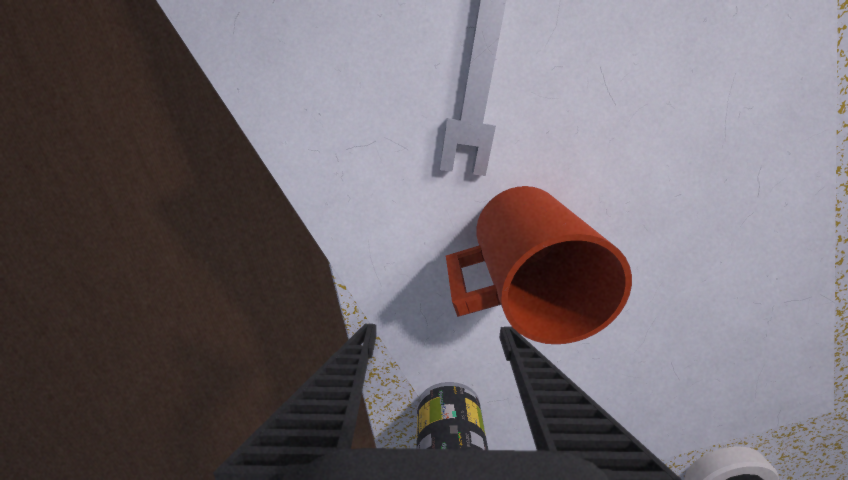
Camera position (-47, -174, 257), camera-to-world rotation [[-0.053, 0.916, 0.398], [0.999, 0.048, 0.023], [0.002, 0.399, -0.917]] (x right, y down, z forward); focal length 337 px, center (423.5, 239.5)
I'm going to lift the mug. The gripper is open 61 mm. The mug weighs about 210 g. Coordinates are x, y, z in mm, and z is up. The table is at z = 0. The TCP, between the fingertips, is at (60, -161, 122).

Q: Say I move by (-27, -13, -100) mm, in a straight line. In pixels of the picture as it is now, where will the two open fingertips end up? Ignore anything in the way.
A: (376, 210) and (459, 212)

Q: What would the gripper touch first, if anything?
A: The mug
